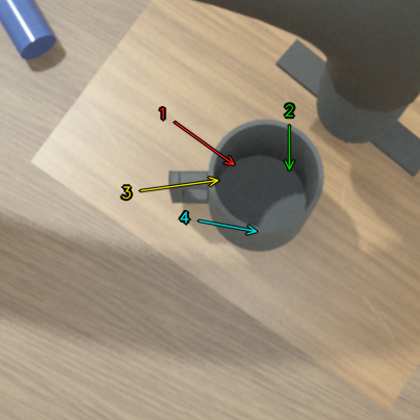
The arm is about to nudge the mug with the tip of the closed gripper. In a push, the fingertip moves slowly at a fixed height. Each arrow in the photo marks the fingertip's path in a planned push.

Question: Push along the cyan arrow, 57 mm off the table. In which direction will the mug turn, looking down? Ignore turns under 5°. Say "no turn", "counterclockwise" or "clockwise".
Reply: counterclockwise
